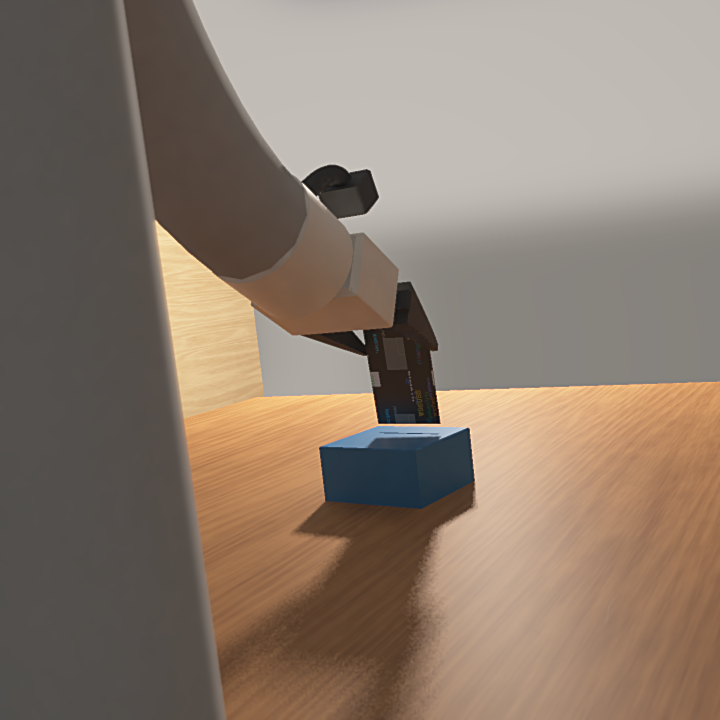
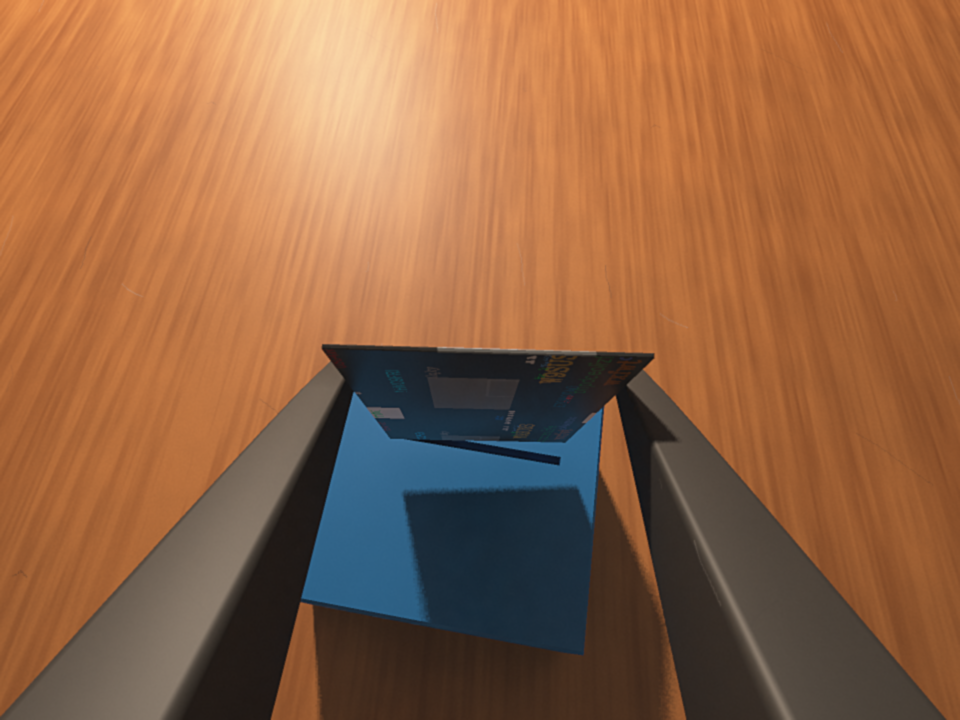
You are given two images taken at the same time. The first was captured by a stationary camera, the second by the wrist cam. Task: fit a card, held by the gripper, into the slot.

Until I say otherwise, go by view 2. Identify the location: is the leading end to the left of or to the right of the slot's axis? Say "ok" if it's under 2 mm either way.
ok

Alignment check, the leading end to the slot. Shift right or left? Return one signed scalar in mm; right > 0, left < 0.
-1

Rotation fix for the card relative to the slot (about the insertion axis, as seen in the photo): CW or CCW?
CW

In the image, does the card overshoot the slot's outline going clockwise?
No.

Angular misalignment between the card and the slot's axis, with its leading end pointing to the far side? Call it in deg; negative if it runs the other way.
9

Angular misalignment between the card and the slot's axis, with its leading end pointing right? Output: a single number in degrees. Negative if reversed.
-1

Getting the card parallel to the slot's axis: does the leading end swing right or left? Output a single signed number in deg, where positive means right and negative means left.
1
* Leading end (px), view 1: (408,423)
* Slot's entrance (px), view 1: (408,433)
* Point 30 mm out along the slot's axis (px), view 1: (404,396)
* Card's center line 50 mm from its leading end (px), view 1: (399,363)
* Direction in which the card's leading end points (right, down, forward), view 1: [0.16, 0.96, 0.25]
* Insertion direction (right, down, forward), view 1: [0.11, 0.99, 0.10]
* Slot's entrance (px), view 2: (473,446)
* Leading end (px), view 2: (478,439)
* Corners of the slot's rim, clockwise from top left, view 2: (389,428), (560,456), (559,465), (387,436)
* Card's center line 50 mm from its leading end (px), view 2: (483,402)
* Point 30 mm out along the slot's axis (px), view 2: (472,412)
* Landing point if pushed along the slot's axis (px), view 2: (478,447)
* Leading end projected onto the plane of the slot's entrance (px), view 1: (409,433)

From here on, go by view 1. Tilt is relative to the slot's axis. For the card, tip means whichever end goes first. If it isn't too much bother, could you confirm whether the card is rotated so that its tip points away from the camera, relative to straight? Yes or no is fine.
Yes

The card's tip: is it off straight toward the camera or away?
Away, by 9°.

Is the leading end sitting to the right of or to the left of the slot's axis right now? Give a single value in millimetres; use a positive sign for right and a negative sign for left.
1
